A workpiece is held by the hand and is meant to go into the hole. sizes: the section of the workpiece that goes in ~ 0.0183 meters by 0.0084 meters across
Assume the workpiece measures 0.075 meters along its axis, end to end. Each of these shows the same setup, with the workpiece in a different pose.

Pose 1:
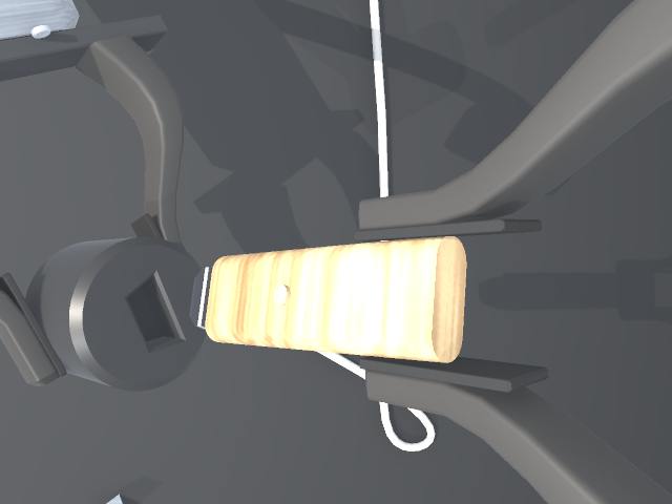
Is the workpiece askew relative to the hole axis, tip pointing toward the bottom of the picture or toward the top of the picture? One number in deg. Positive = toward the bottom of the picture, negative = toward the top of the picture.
2
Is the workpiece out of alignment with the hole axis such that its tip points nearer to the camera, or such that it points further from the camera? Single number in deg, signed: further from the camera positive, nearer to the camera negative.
1
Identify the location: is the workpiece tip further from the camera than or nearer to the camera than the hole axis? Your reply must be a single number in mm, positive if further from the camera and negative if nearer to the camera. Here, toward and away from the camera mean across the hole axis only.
5.7
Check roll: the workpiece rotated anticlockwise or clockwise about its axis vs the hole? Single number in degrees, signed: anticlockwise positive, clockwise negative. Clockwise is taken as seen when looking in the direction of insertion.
-35
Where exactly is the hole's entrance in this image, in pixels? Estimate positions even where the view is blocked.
(154, 315)

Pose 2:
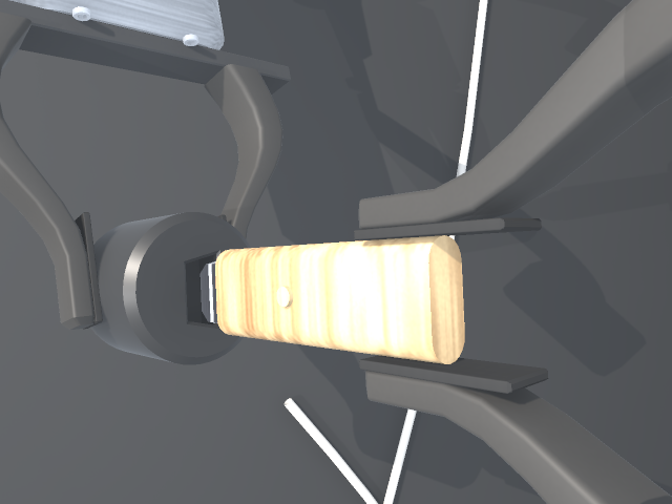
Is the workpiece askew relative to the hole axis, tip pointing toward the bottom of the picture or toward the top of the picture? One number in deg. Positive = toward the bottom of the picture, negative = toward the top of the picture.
0
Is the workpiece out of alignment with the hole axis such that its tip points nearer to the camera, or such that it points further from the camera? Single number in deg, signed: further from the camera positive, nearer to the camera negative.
0
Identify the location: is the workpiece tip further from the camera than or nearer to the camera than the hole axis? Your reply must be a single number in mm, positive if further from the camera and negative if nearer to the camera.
0.0
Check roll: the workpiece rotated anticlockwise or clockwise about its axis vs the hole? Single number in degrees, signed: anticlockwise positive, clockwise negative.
0
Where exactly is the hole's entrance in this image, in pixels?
(204, 291)

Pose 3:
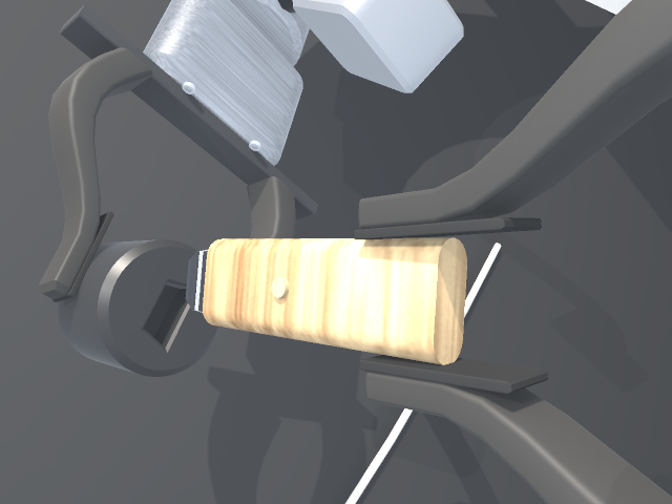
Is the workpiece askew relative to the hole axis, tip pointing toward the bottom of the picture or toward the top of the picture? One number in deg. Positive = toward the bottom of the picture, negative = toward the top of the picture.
-1
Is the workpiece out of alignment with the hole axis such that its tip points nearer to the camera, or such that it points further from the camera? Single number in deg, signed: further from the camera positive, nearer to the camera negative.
-2
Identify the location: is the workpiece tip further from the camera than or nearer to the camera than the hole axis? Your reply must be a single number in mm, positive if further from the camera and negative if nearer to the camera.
-7.4
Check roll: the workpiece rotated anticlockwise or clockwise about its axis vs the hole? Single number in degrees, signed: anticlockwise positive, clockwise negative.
25
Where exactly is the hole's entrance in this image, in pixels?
(169, 311)

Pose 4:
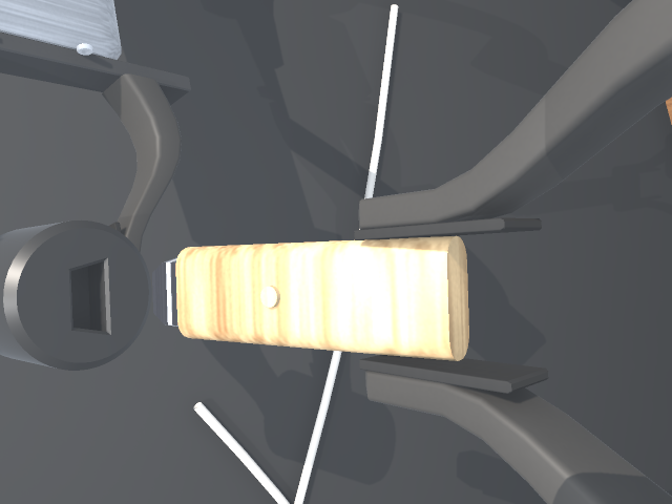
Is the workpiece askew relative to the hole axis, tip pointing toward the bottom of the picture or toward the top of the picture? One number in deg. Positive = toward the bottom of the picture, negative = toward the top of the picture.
0
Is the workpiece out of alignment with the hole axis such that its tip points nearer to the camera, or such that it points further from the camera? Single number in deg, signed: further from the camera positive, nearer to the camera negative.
-7
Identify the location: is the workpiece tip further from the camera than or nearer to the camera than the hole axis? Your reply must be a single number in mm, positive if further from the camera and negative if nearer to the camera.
3.3
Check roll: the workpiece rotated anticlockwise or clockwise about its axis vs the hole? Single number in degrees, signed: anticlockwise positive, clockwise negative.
0
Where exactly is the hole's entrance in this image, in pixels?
(90, 297)

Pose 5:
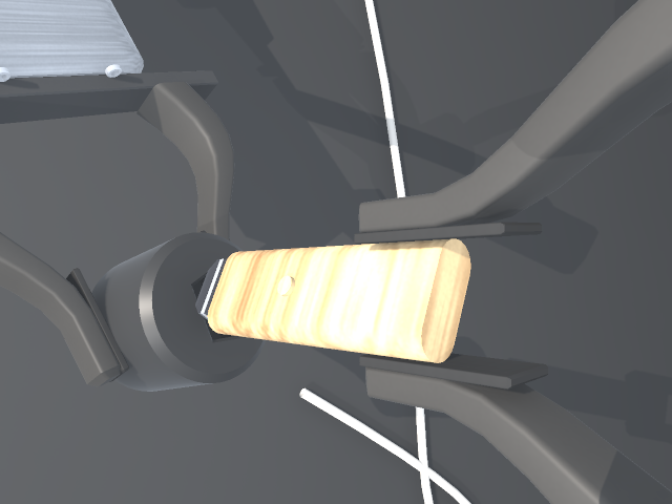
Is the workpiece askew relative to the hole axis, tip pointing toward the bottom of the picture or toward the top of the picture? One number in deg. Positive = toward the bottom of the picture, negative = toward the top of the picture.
-10
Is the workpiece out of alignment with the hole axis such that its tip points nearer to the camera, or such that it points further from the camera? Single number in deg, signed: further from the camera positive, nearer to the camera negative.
6
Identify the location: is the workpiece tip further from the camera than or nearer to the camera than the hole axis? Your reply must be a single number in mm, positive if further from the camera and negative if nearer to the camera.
-2.3
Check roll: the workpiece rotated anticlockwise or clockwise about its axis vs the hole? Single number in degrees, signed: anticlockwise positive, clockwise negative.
-40
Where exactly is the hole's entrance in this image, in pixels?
(217, 306)

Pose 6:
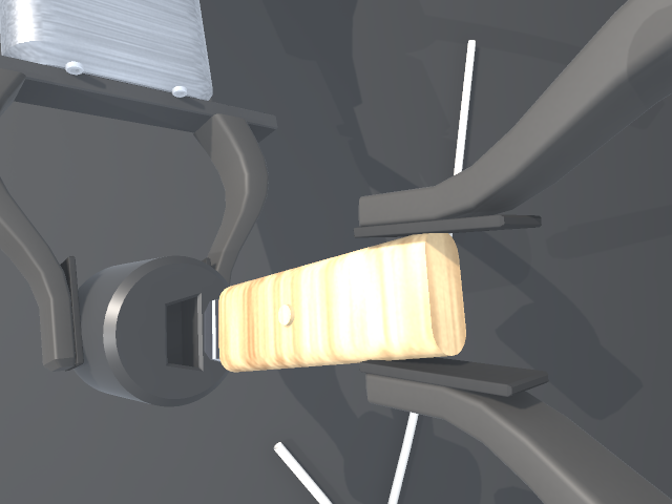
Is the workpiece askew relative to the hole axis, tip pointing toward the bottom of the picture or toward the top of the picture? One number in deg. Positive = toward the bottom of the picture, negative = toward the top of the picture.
6
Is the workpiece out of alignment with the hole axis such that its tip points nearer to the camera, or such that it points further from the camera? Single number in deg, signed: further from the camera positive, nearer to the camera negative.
1
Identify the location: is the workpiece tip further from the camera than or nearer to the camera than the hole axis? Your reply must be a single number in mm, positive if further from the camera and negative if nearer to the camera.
2.7
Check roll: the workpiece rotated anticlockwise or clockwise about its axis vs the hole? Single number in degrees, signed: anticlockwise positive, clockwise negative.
-5
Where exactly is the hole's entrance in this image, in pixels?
(184, 333)

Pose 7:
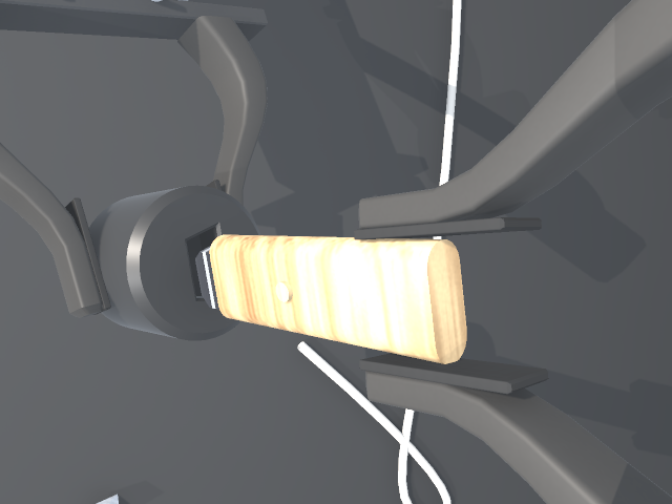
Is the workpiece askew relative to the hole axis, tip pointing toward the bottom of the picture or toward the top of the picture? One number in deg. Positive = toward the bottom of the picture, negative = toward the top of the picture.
-2
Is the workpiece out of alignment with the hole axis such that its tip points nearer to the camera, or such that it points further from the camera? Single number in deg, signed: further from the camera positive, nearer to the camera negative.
-1
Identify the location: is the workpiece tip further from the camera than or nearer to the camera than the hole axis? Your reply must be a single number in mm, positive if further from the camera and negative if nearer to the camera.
-0.4
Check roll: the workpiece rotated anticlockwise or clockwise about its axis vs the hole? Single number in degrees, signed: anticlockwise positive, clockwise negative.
1
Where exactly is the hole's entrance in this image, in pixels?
(208, 266)

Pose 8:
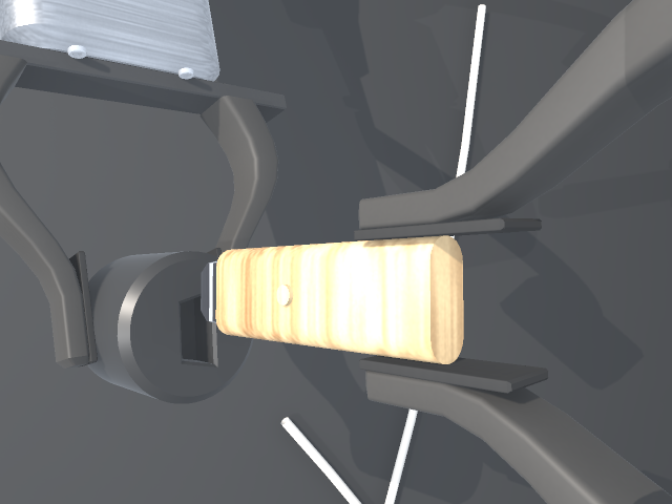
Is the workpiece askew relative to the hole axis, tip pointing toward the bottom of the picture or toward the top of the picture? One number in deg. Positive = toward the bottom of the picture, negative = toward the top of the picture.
0
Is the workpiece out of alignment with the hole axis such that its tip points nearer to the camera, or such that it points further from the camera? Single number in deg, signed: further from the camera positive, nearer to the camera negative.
0
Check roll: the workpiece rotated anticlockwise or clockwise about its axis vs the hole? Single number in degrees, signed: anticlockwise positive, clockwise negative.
-3
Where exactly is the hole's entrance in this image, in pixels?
(198, 330)
